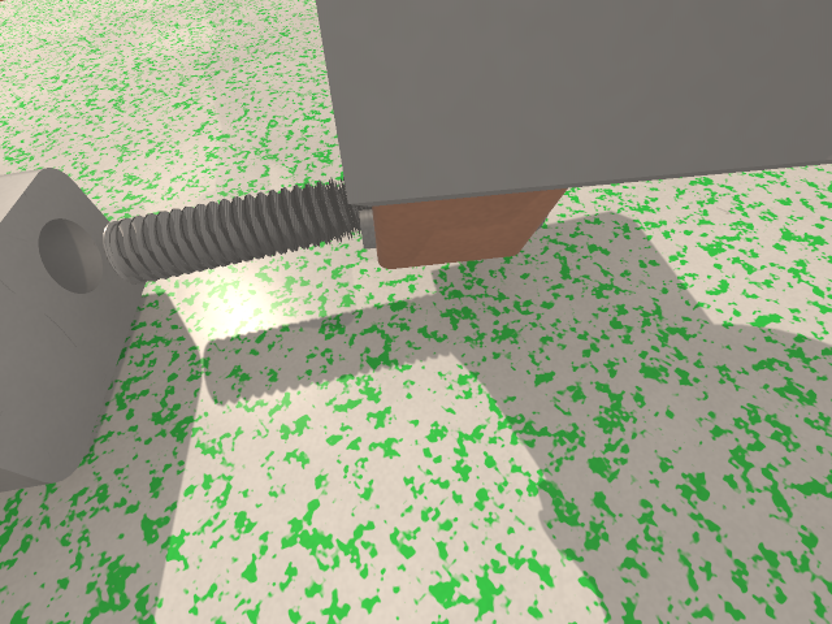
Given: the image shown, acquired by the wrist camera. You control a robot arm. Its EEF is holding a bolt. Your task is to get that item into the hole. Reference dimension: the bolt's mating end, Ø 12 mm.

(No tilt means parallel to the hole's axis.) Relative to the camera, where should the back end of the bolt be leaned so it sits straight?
Toward the camera

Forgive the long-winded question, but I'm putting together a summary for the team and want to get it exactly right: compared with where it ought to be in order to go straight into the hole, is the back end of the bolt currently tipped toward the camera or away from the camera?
Away

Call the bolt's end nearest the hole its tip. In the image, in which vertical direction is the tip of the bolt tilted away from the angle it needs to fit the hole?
Down

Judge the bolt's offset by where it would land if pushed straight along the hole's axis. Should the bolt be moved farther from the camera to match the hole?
No

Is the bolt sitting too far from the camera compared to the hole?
Yes

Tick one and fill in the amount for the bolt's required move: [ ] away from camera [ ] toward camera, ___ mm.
Toward camera, 0.8 mm

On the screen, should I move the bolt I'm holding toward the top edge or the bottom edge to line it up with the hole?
top

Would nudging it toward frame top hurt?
No
